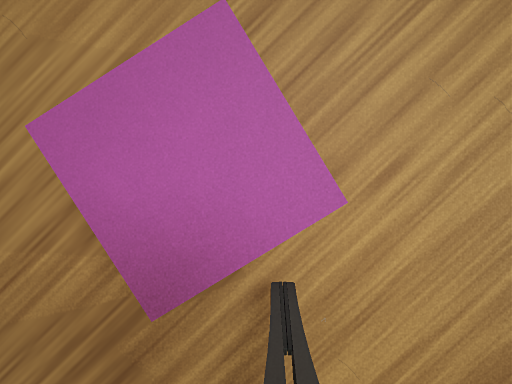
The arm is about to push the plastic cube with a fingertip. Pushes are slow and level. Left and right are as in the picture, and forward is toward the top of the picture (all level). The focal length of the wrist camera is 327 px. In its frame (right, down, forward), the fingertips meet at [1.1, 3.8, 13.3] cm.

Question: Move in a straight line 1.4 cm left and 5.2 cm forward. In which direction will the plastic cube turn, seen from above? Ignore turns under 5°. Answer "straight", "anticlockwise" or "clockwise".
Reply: anticlockwise

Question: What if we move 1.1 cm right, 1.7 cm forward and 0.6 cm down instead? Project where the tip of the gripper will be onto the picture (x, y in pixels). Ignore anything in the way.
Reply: [307, 240]
